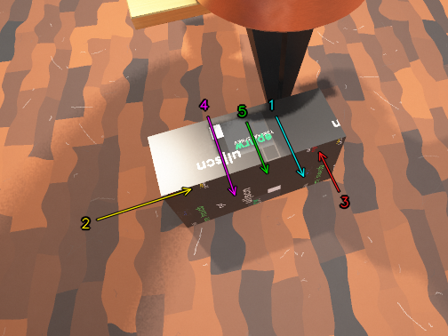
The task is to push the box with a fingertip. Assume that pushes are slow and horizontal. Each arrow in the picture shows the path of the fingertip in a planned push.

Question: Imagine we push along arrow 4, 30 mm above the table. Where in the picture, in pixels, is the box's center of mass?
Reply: (250, 160)

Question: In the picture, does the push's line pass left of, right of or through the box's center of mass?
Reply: Left of it

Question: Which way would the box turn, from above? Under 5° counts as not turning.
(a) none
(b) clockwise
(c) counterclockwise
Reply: c
